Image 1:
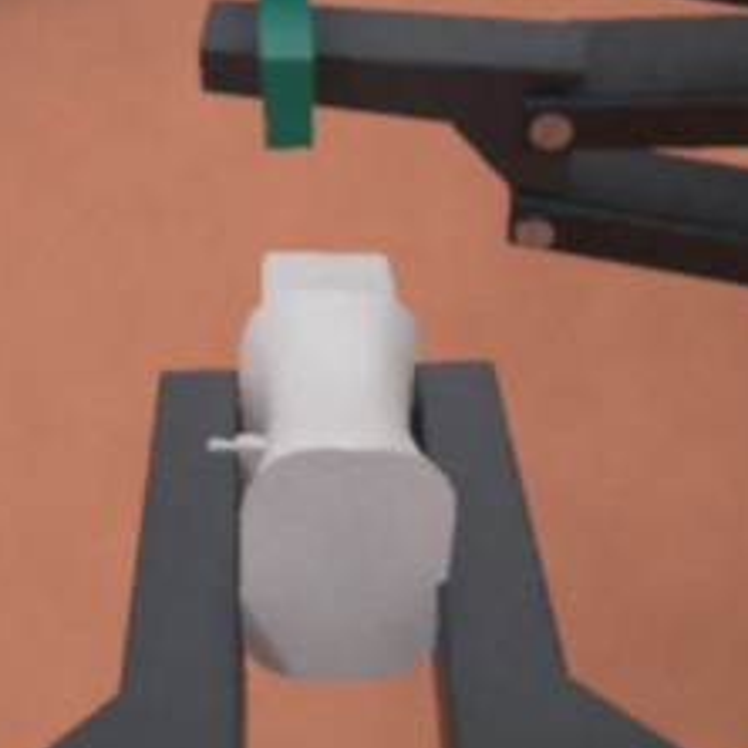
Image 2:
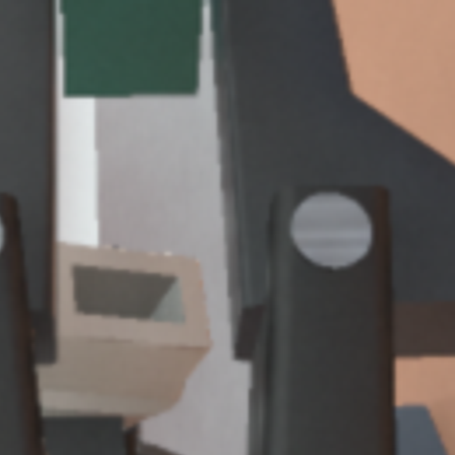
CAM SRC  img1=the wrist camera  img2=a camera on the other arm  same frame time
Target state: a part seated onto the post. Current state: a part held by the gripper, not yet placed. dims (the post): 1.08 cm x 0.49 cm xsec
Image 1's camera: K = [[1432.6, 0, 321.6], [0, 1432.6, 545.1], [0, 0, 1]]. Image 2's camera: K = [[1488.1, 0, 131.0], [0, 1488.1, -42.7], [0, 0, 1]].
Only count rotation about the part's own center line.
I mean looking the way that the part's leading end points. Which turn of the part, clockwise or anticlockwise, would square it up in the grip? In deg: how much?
Anticlockwise, 4°
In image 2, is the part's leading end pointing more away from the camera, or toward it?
Toward
